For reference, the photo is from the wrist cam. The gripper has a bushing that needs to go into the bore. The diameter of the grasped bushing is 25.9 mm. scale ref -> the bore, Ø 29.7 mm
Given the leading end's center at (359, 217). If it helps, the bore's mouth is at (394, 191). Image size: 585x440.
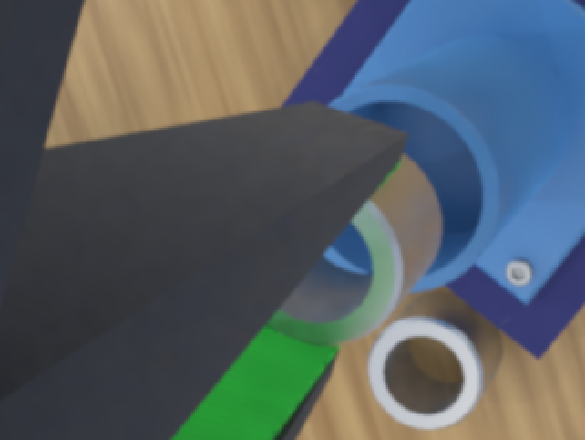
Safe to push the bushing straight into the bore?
No. Tilt the bushing's tail end 5 degrees toward the top of the picture, pivoting on its leading end. Then push it straight in.
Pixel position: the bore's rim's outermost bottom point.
(397, 278)
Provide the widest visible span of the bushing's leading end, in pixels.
173 px
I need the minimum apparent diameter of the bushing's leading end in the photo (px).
151 px
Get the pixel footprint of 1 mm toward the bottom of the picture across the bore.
6.0
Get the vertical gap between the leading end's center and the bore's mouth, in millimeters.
14.8 mm
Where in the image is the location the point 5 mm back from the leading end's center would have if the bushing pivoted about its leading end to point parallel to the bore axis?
(346, 227)
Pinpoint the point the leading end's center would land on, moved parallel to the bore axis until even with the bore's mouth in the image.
(393, 190)
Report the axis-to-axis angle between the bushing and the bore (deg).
5 degrees
